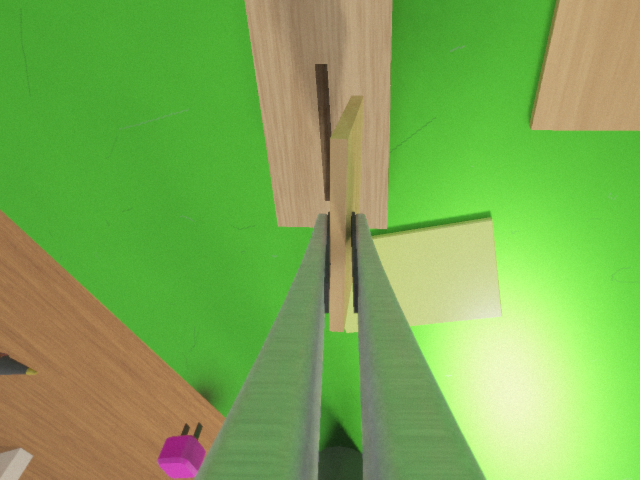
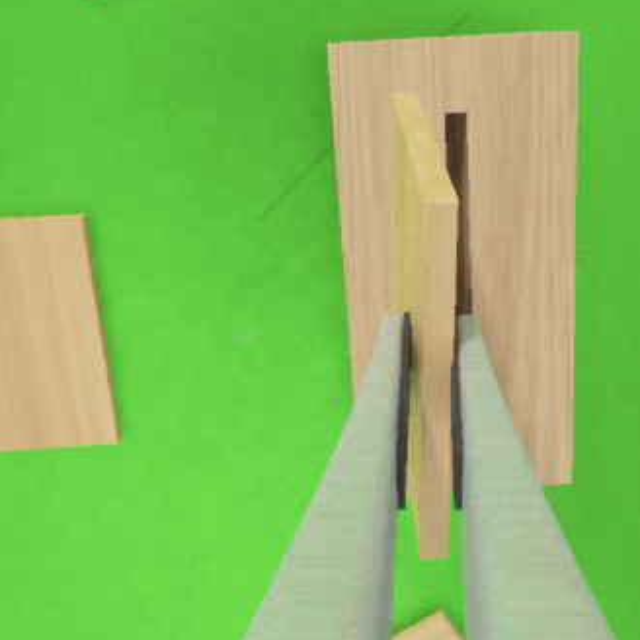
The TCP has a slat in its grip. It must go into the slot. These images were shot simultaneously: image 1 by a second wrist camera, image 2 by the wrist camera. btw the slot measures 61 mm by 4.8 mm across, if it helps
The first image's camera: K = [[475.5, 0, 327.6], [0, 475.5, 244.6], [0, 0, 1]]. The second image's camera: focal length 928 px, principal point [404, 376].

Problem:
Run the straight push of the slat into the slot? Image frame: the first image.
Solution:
Not yet. Tilt the slat's back end 3° to the right and 9° further from the camera, pivoting on its leading end. Roll it 2° anticlockwise, as seen from its back end. Move the slat 0.015 m to the left and 0.003 m nearer to the camera. Then guide it straight in.
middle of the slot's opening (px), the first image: [325, 138]
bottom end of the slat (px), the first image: [355, 175]
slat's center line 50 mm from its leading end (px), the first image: [341, 230]
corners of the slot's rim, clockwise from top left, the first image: [314, 64], [327, 63], [335, 201], [324, 201]
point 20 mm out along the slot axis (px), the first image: [319, 161]
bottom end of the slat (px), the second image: [403, 245]
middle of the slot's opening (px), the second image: [459, 253]
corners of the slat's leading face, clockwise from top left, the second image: [391, 92], [415, 91], [414, 375], [393, 375]
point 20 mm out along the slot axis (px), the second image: [472, 275]
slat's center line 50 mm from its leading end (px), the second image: [430, 367]
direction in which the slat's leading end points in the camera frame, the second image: [-0.08, -0.50, 0.86]
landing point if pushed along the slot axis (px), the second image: [397, 226]
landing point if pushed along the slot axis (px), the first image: [358, 153]

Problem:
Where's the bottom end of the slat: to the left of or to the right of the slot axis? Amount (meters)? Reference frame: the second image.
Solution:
left, 0.014 m

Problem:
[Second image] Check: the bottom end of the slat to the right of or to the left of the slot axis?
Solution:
left
